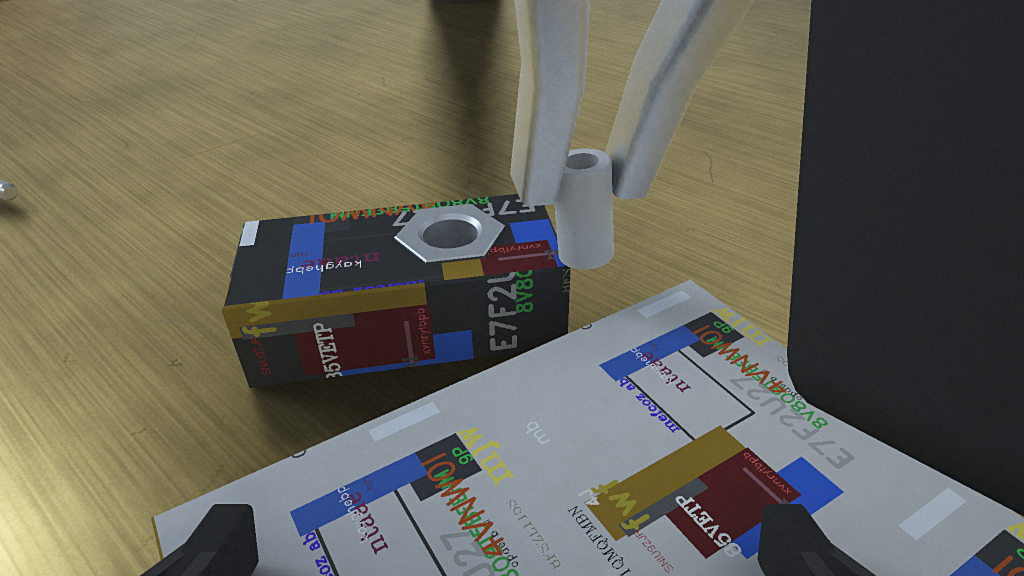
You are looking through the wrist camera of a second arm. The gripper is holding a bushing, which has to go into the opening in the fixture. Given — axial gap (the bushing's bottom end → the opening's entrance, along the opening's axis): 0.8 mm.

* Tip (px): (586, 253)
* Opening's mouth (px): (450, 230)
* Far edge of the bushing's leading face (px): (583, 238)
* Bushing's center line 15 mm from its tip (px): (583, 200)
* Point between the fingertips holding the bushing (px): (579, 183)
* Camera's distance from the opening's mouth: 18.1 cm
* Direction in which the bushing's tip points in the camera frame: [0.11, 0.80, 0.60]
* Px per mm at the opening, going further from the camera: 2.1
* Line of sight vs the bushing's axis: 56°
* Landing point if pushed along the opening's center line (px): (586, 256)
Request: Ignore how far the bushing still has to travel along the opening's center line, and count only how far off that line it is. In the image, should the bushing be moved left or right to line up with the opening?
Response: Left
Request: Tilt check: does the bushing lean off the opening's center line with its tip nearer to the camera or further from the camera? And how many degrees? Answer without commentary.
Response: 1° nearer
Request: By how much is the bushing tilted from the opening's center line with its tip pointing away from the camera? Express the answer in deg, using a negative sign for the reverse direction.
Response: -1
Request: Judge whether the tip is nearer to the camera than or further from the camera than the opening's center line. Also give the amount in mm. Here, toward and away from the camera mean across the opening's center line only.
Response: 12.9 mm nearer
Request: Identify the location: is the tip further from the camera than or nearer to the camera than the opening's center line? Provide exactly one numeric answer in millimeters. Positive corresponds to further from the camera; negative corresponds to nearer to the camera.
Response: -12.9
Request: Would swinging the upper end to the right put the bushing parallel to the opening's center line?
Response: Yes
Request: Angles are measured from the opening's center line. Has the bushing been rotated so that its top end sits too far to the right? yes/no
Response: no
